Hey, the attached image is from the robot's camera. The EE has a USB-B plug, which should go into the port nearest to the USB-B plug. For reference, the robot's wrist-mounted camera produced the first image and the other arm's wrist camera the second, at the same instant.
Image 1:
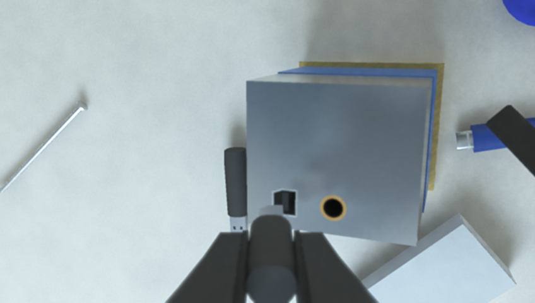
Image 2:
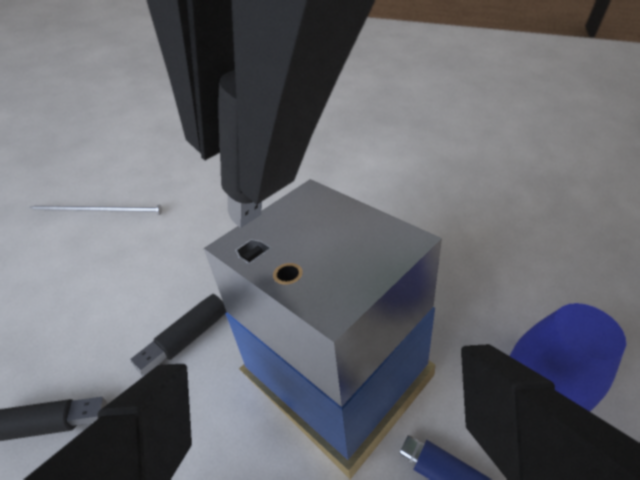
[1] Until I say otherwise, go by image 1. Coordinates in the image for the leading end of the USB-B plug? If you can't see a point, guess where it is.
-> [270, 216]

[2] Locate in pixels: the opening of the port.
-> [284, 202]

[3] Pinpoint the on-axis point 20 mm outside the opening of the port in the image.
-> [264, 222]

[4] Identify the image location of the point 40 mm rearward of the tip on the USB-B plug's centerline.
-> [271, 276]

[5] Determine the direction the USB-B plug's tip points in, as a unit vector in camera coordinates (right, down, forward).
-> [0.00, -0.23, 0.97]

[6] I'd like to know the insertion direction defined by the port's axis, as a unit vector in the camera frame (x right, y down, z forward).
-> [0.34, -0.22, 0.91]

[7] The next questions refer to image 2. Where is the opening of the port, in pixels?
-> [251, 250]

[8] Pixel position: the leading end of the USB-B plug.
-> [242, 214]

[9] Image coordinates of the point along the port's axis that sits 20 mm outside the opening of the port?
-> [238, 199]

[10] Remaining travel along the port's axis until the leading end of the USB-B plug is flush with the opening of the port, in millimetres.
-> 14.7 mm

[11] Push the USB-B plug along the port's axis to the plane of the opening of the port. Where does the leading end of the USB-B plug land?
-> [252, 250]

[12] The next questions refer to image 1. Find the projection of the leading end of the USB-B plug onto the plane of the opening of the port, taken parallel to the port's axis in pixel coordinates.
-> [285, 202]

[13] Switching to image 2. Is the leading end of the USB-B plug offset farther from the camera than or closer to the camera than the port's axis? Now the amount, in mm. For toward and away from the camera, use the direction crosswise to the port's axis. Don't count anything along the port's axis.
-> closer, 0.3 mm

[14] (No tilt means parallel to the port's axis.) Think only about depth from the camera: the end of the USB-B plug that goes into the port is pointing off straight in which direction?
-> Away from the camera

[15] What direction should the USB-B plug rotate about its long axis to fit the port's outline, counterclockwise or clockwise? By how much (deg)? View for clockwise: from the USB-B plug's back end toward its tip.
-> 0°
